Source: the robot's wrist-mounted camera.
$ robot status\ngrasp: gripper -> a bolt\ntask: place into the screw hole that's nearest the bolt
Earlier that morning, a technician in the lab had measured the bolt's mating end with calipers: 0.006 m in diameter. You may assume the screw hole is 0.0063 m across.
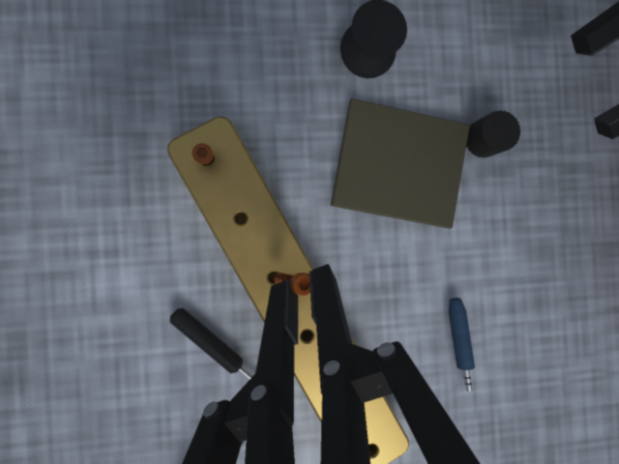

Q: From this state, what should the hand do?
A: Tilt the bolt's rear end 19° to the left and 2° toward the bottom of the picture, pivoting on its leading end. Move the bolt 2.7 mm to the left and 0.8 mm toward the bottom of the picture. Then push it straight in.
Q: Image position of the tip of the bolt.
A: (279, 278)
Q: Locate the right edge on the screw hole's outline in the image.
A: (280, 277)
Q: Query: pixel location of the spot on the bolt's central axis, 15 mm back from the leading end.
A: (291, 281)
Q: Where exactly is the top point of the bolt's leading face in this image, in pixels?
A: (279, 272)
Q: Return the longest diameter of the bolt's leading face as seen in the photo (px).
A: 12
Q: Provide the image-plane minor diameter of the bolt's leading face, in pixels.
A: 11
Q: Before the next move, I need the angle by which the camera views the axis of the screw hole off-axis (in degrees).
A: 7
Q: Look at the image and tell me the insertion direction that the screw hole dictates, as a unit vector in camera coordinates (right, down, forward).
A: [-0.10, 0.01, 0.99]
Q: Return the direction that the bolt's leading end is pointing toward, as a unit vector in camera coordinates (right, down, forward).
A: [-0.42, 0.05, 0.91]
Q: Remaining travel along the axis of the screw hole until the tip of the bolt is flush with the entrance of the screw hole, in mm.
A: Can't tell exactly from nearly end-on: probably 0 to 20 mm. A side view would settle it.
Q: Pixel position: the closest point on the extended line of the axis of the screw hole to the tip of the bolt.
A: (274, 280)
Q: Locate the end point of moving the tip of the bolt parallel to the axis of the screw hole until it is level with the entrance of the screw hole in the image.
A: (279, 276)
